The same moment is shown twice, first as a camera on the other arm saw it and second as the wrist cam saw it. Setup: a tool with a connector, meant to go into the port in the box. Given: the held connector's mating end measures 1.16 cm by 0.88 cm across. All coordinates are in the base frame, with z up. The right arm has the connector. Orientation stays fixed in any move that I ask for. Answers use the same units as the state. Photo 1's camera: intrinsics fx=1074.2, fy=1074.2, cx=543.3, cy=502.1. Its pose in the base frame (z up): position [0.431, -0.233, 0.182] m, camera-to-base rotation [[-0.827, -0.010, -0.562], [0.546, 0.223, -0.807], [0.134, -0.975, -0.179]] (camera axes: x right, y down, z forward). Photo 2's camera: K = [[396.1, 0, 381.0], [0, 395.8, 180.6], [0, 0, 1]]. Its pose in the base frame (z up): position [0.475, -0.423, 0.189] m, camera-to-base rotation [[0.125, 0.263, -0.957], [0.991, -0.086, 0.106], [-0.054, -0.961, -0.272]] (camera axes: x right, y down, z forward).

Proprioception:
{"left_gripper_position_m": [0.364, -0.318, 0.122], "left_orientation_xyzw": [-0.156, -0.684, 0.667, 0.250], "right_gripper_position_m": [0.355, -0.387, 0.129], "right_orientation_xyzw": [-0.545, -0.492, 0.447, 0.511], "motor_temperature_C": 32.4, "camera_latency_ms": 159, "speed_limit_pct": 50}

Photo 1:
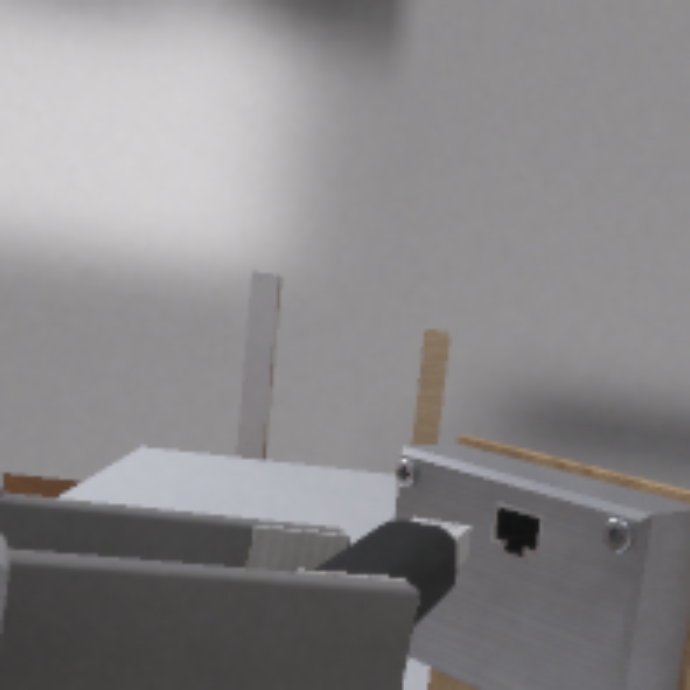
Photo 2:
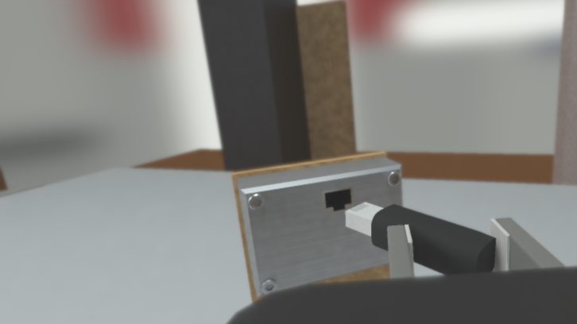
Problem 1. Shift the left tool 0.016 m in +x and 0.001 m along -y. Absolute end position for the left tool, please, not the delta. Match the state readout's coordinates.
[0.380, -0.319, 0.122]

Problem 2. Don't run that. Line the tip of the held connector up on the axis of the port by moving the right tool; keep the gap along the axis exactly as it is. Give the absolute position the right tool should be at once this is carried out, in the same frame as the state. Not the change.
[0.355, -0.387, 0.129]

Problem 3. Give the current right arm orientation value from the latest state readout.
[-0.545, -0.492, 0.447, 0.511]
